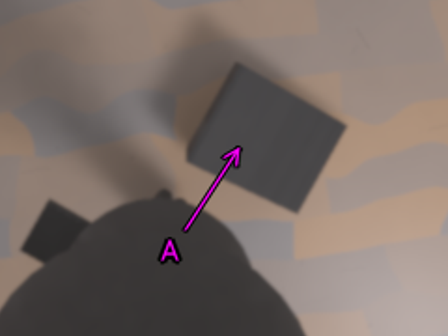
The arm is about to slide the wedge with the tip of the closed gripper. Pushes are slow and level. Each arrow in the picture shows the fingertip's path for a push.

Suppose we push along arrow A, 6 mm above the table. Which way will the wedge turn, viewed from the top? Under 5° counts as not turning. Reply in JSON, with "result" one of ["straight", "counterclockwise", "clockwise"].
{"result": "straight"}

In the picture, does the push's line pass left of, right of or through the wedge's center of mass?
Through it

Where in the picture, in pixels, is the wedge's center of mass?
[252, 131]

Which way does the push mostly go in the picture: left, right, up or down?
up

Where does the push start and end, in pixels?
From [185, 229] to [238, 149]
